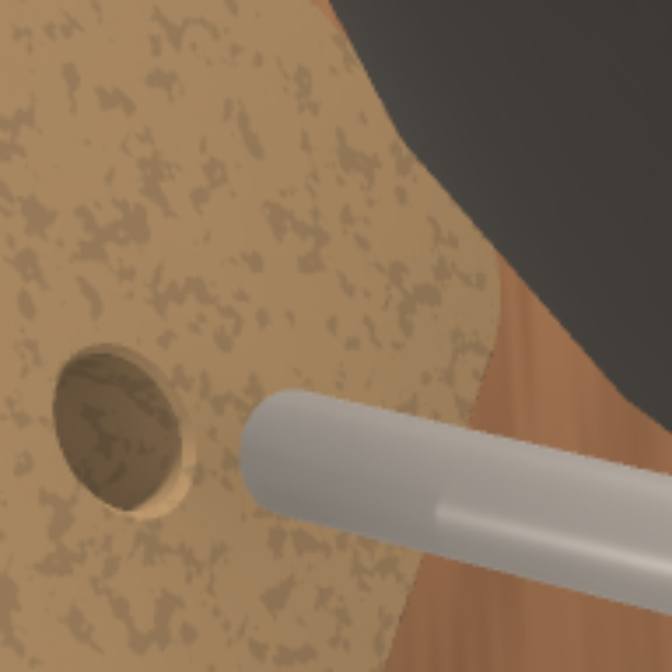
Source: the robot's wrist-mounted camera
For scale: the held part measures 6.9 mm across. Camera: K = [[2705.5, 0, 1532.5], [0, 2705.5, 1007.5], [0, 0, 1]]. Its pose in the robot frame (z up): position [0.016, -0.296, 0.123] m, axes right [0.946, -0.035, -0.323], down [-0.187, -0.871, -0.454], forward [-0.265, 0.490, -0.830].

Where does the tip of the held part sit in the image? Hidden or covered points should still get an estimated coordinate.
[292, 453]
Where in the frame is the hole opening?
[126, 431]
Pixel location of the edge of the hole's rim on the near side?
[65, 441]
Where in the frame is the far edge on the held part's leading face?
[343, 446]
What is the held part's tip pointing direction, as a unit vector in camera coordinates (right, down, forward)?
[-0.89, -0.25, 0.37]
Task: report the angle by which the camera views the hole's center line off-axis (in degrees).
46
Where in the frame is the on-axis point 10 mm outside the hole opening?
[276, 404]
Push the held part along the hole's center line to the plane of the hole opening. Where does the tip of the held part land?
[230, 463]
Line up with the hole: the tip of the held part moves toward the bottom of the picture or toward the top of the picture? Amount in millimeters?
2.6 mm up
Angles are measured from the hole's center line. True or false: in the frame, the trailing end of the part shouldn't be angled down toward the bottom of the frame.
True
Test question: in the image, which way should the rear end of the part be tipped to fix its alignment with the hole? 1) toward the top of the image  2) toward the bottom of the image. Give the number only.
1
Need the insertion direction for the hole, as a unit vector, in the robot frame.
[-0.99, 0.13, 0.00]
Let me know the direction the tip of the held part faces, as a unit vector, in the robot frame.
[-0.90, 0.43, 0.10]
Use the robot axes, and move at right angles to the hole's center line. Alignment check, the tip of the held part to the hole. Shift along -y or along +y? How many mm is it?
2.8 mm -y
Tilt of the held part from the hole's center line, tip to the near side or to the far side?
Far side
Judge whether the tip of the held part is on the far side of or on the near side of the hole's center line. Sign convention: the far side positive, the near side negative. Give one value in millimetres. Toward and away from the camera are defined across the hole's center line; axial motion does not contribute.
+6.5
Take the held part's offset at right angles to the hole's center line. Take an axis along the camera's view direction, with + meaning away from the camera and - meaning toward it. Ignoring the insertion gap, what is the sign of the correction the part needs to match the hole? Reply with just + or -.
-
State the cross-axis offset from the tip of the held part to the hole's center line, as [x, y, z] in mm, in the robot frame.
[-0.4, -2.8, 6.4]
